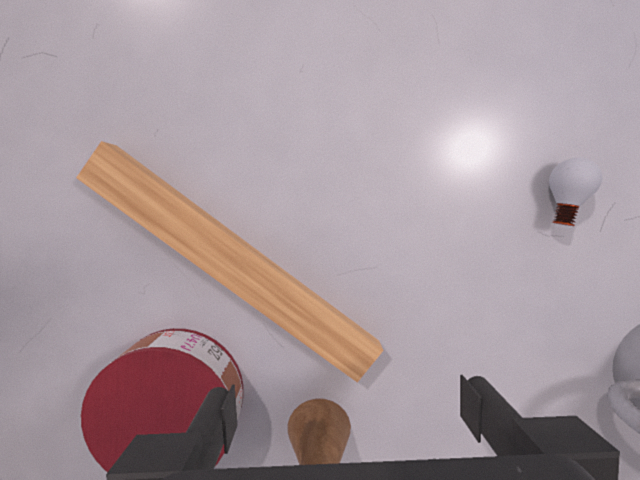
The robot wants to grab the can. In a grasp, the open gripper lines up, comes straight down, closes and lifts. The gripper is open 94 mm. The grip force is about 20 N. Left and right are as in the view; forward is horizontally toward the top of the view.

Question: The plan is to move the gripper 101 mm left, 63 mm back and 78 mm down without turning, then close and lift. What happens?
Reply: It's held firmly, and lifts cleanly.
